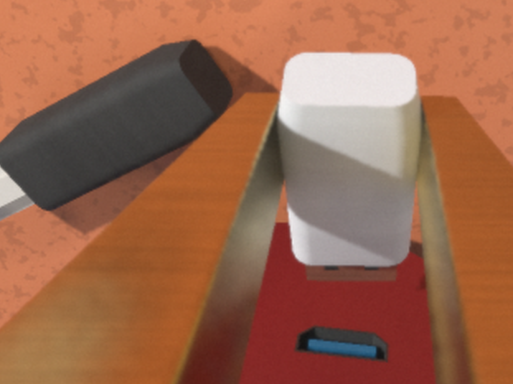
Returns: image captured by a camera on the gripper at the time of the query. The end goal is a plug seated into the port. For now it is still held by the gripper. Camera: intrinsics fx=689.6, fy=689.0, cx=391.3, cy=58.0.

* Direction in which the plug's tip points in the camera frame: [-0.03, 0.71, 0.70]
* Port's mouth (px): [342, 342]
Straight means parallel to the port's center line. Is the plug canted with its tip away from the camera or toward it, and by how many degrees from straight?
Tip away from the camera, 19°
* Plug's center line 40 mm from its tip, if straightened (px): [378, 43]
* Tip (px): [352, 268]
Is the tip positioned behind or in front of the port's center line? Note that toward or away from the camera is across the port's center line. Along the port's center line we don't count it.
Behind
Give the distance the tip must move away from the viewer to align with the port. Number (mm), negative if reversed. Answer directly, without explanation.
-3
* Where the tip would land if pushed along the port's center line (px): [344, 329]
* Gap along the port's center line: 14 mm
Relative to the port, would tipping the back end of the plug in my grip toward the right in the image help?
Yes
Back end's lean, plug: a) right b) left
b
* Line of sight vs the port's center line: 41°
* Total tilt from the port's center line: 19°
